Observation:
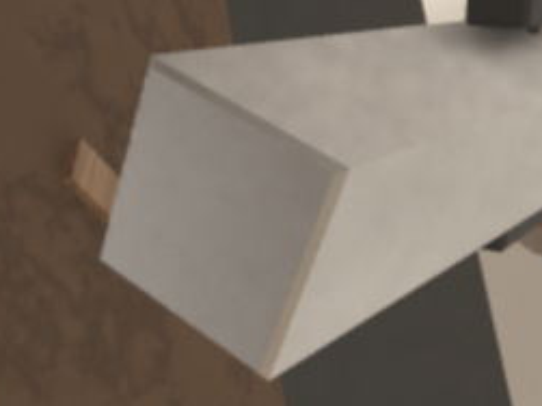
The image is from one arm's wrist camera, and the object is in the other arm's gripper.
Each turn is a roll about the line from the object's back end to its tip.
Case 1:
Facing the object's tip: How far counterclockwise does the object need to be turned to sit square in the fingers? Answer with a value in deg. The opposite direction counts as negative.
19
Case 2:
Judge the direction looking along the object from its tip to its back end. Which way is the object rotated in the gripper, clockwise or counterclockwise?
clockwise
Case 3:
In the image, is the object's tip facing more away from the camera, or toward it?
toward
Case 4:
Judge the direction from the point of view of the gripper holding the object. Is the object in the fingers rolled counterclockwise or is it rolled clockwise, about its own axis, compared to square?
counterclockwise
